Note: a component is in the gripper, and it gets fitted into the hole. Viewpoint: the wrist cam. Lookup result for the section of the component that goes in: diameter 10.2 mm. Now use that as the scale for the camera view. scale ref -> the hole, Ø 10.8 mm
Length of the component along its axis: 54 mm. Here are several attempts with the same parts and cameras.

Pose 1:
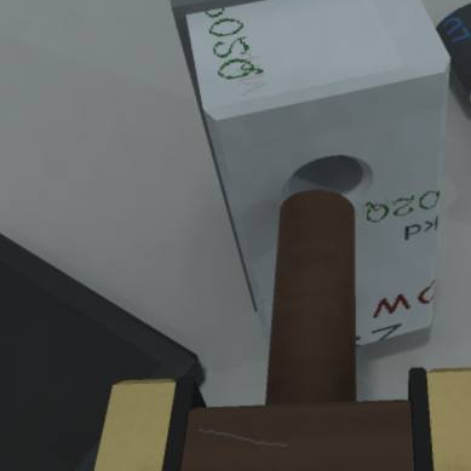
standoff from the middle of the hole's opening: 4.2 mm

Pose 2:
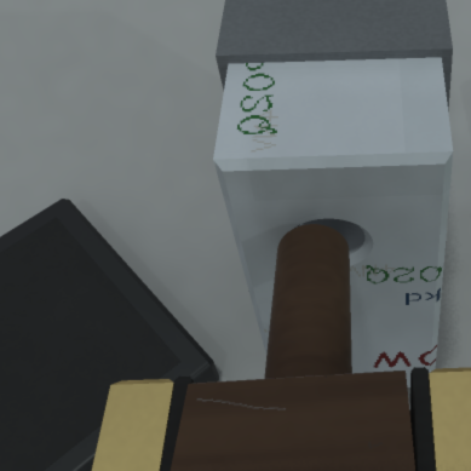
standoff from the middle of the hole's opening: 3.3 mm

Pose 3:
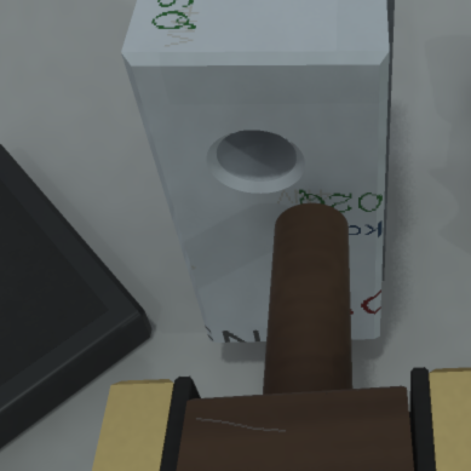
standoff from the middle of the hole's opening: 4.9 mm

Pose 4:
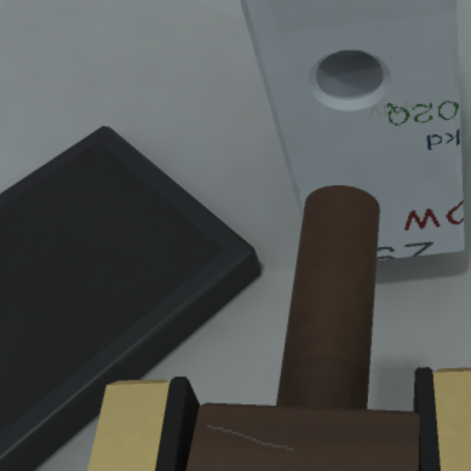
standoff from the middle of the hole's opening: 25.7 mm

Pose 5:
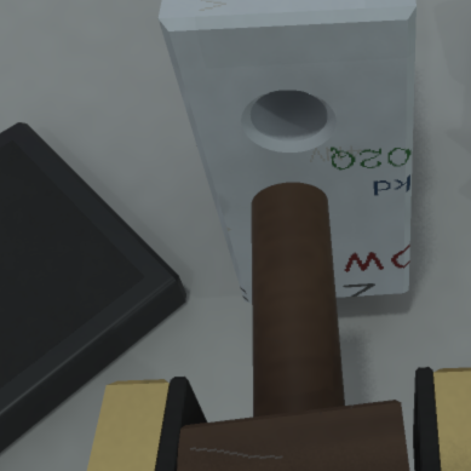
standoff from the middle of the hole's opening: 11.0 mm

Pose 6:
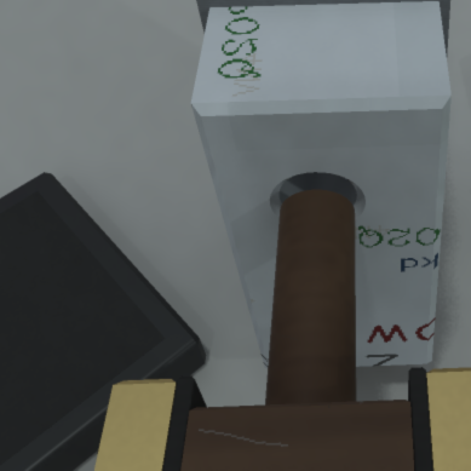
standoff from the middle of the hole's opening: 1.7 mm

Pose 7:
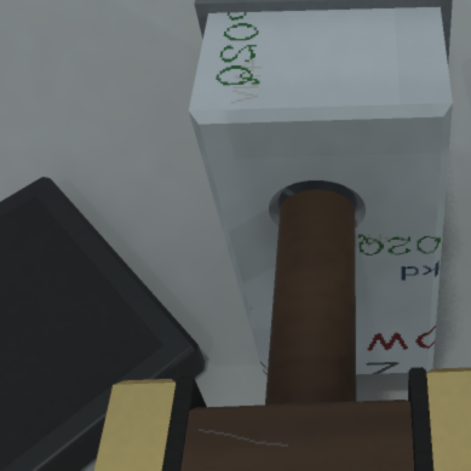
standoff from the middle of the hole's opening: 0.2 mm

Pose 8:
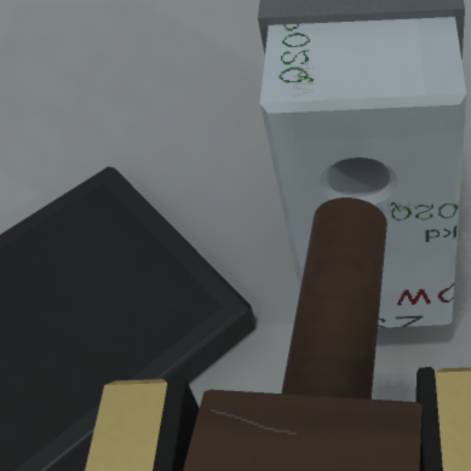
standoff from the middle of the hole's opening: 18.8 mm
